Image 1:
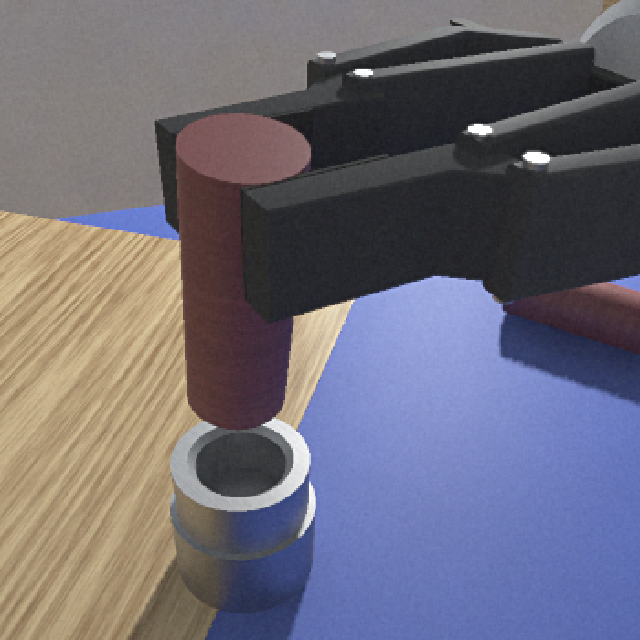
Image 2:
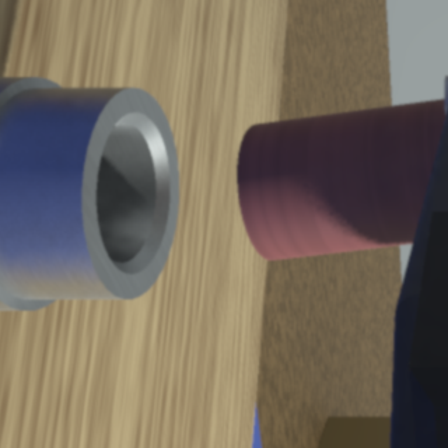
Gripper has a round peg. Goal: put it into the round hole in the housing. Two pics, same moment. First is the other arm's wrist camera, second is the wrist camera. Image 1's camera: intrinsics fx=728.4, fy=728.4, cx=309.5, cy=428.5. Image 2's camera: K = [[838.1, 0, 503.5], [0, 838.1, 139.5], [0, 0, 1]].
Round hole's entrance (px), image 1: [240, 458]
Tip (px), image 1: [236, 392]
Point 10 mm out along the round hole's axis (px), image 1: [239, 431]
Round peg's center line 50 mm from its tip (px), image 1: [241, 223]
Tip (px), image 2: [265, 191]
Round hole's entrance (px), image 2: [136, 192]
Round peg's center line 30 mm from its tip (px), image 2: [427, 171]
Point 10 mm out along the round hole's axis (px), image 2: [191, 192]
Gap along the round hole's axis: 23.7 mm
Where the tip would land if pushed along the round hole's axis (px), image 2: [137, 192]
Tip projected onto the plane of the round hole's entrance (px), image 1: [240, 458]
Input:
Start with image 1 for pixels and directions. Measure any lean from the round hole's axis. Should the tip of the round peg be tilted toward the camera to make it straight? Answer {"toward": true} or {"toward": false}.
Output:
{"toward": true}
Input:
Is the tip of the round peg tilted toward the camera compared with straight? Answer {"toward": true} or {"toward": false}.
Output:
{"toward": false}
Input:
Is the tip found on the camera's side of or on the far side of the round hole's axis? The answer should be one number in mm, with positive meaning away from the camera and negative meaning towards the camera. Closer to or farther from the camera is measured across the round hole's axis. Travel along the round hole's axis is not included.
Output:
-0.1
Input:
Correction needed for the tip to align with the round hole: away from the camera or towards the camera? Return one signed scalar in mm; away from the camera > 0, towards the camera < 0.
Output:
0.1
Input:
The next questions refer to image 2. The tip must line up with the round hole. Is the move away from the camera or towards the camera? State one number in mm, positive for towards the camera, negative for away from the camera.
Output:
0.1
